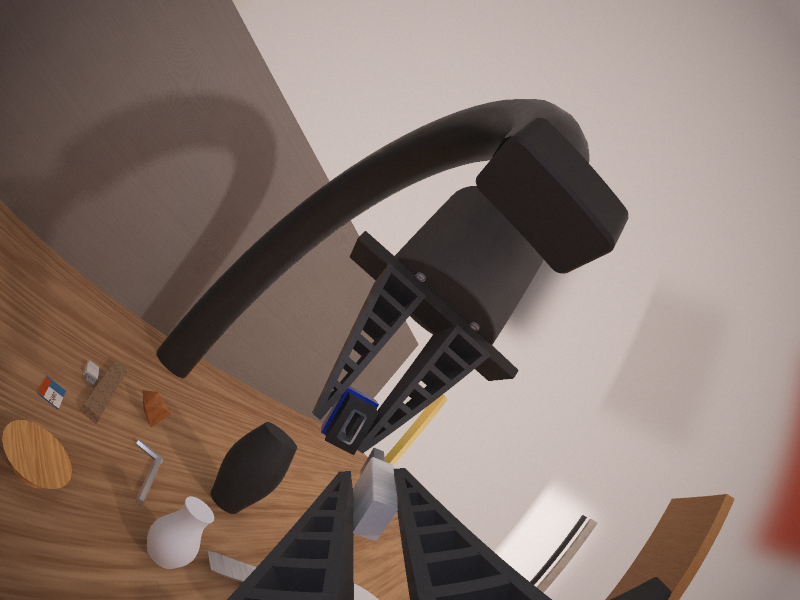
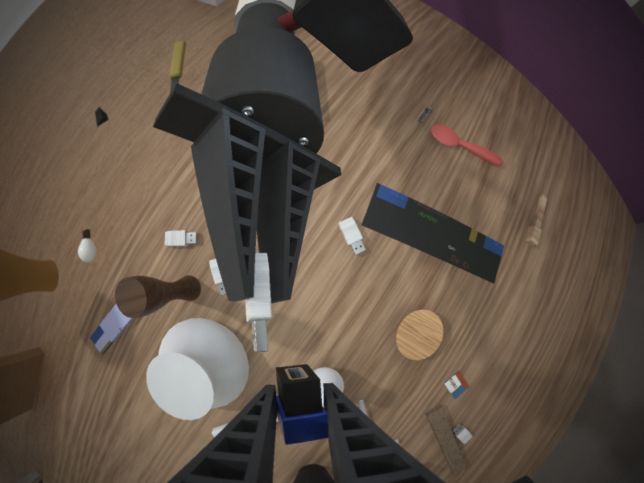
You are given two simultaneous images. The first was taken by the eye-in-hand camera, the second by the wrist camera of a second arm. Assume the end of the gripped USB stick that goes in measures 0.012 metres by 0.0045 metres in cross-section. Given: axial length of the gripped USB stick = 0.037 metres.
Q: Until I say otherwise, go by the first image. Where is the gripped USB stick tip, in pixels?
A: [372, 461]
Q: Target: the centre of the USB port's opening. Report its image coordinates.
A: [351, 427]
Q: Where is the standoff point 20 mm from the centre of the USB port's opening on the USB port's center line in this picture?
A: [355, 442]
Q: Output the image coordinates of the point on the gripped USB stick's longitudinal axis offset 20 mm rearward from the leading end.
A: [373, 489]
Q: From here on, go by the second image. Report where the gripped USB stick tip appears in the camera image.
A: [260, 351]
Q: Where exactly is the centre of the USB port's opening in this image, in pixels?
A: [295, 373]
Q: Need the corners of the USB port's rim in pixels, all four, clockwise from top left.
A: [286, 369], [299, 367], [306, 377], [292, 378]
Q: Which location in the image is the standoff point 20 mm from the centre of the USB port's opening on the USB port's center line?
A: [291, 321]
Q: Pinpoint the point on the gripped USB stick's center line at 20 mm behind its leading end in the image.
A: [257, 300]
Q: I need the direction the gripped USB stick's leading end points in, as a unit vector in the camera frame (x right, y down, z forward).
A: [0.10, 0.94, -0.32]
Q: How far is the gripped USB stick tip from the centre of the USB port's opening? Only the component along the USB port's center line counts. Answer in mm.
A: 8.2 mm
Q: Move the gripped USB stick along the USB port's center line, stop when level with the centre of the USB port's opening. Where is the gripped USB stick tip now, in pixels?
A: [262, 371]
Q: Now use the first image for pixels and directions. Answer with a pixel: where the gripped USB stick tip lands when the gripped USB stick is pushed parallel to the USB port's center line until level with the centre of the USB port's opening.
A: [369, 454]
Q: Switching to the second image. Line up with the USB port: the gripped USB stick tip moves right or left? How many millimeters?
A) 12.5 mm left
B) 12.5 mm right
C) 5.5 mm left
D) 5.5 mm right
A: B
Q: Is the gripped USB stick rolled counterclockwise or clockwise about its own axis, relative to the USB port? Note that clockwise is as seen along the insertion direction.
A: Counterclockwise
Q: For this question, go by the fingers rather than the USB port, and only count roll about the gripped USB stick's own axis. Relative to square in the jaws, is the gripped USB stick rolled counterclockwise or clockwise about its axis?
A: Clockwise
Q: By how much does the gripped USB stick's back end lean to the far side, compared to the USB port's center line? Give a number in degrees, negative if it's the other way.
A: 10
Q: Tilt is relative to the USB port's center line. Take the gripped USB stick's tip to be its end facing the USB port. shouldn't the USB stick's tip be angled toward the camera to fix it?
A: no
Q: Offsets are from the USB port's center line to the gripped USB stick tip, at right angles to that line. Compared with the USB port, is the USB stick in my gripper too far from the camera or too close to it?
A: It's too far from the camera.
